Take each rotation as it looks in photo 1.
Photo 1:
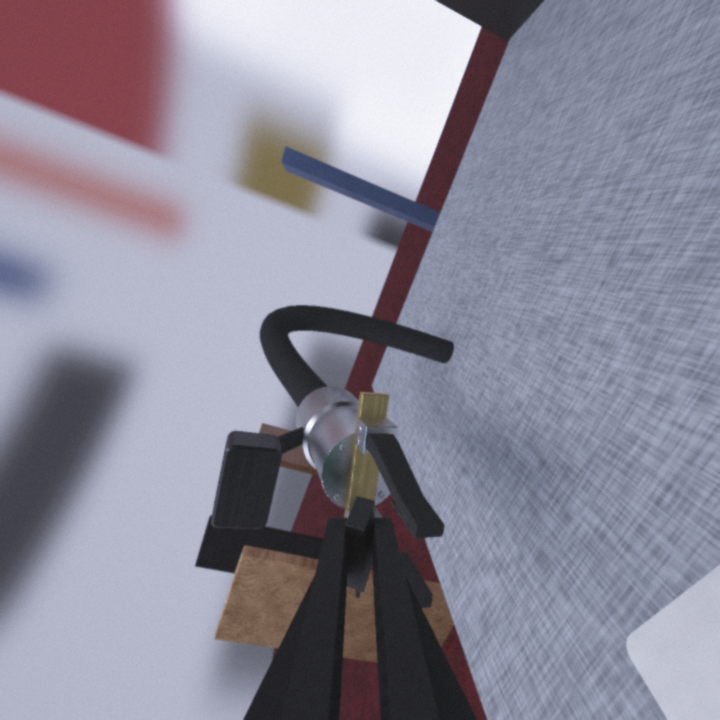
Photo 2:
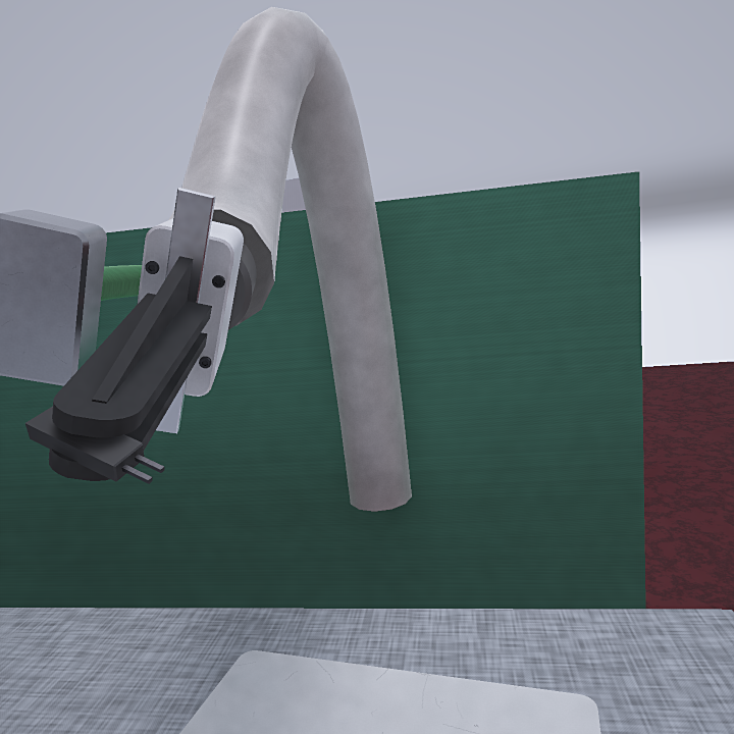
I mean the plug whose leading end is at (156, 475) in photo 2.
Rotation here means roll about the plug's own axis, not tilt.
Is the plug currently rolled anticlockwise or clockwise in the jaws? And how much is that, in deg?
17.9° clockwise
